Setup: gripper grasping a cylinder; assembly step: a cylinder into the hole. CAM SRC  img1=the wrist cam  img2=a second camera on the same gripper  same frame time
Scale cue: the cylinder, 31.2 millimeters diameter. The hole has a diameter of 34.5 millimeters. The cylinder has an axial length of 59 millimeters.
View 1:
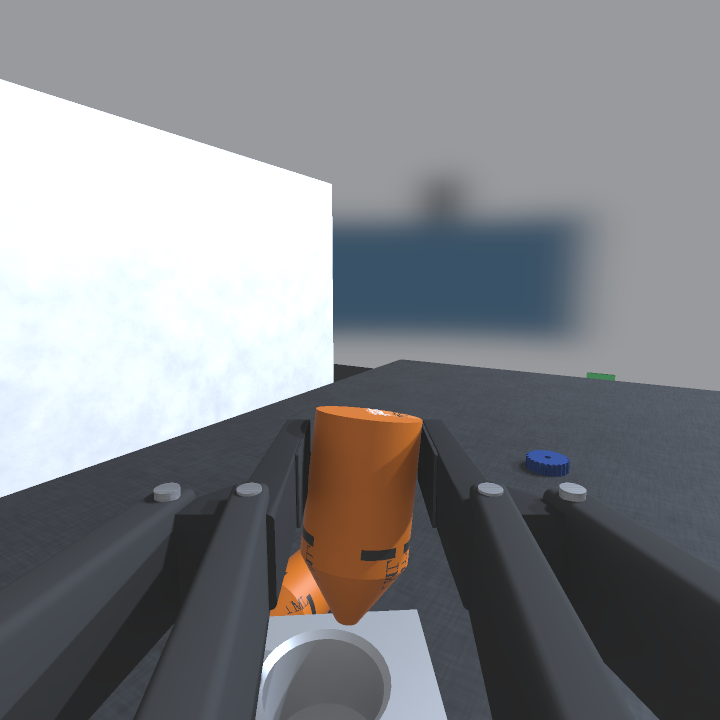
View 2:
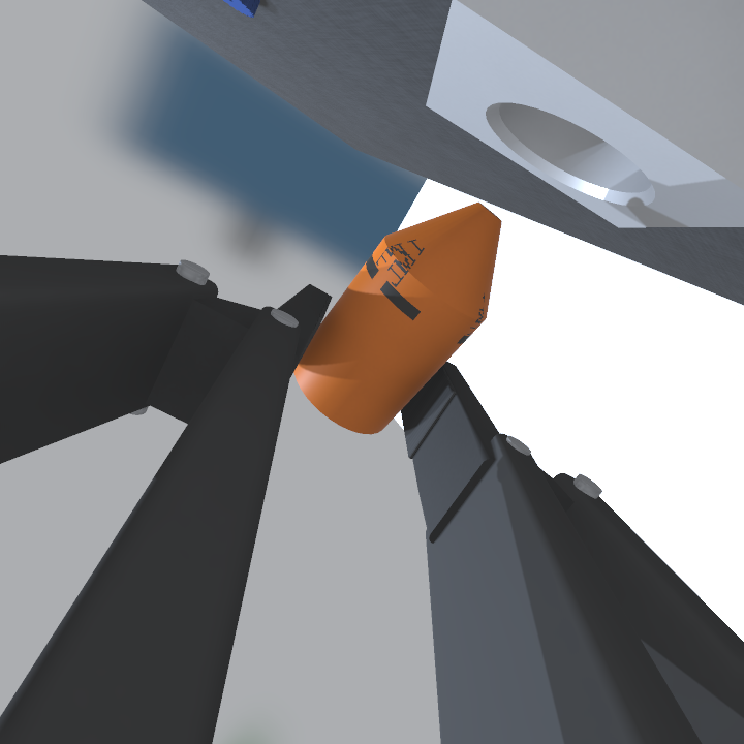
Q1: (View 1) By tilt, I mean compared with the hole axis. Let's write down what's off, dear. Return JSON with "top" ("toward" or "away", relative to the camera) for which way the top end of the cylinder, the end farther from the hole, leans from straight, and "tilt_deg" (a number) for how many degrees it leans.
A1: {"top": "away", "tilt_deg": 10}
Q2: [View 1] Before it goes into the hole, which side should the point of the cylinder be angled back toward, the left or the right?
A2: It should be angled back toward the right.
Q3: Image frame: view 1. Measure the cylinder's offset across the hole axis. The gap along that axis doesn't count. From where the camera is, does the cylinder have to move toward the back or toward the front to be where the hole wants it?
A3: front
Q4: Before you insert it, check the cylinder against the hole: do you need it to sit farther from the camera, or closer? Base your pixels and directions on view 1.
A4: Closer
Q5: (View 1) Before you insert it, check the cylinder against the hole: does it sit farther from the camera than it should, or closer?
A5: Farther
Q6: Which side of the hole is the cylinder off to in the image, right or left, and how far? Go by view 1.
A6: Right, 6.8 mm
